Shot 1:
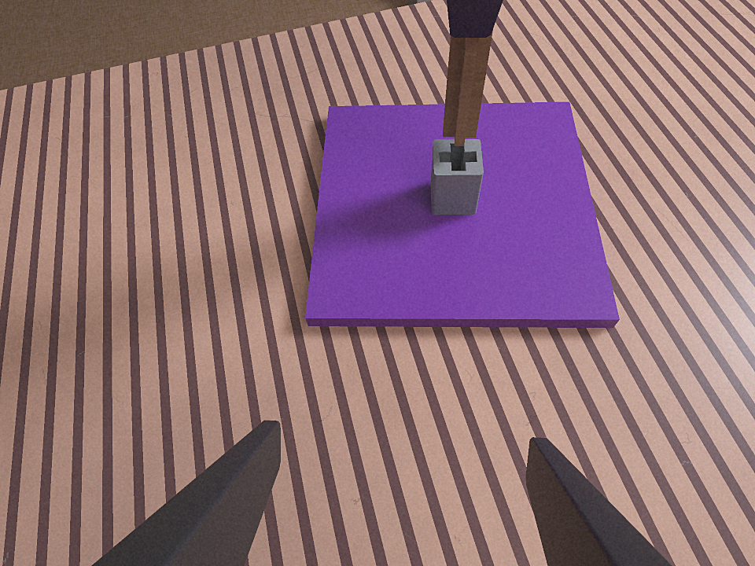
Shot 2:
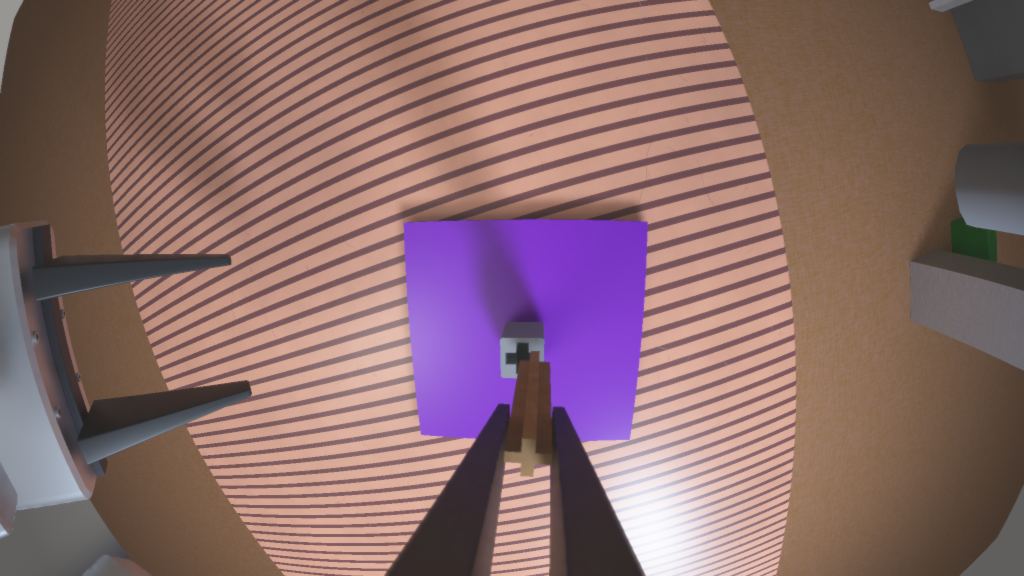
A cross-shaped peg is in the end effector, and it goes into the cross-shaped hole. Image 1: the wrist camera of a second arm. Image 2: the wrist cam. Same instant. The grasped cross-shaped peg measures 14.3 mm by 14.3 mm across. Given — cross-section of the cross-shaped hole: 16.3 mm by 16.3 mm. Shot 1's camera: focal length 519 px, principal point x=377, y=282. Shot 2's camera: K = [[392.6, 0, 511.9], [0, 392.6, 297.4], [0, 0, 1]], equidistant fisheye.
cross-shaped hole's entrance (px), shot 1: x=457, y=156
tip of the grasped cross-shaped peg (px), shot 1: x=459, y=133
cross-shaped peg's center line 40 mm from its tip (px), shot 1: x=468, y=53
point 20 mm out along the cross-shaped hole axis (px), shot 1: x=461, y=121
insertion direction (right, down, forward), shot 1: [0.05, 0.51, 0.86]
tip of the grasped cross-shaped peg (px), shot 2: x=534, y=365
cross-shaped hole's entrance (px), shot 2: x=522, y=358
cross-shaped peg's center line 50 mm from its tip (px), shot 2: x=530, y=418
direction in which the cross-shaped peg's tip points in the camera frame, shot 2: [0.08, -0.22, 0.97]
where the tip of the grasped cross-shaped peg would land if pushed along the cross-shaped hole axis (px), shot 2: x=534, y=359
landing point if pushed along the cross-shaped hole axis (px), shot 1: x=457, y=146

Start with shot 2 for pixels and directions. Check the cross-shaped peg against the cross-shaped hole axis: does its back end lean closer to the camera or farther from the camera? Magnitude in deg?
0°

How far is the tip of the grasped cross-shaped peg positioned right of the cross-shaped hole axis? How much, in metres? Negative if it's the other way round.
+0.0062

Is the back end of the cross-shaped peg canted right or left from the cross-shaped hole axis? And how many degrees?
0°
